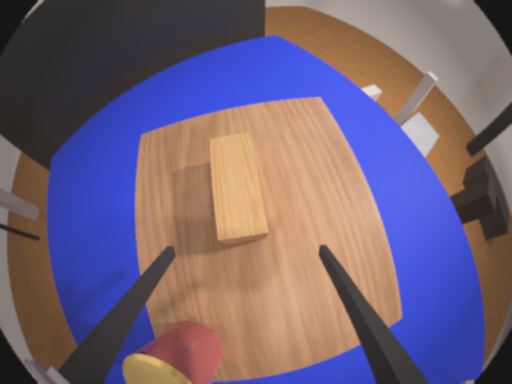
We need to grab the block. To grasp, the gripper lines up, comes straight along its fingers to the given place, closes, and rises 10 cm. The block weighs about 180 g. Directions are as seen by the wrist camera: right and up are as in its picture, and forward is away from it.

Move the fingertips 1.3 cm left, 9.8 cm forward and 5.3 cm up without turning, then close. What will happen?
It's held firmly, and lifts cleanly.

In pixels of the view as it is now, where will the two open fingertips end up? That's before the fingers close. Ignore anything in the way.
(196, 186) and (283, 183)

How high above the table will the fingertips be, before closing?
1.6 cm
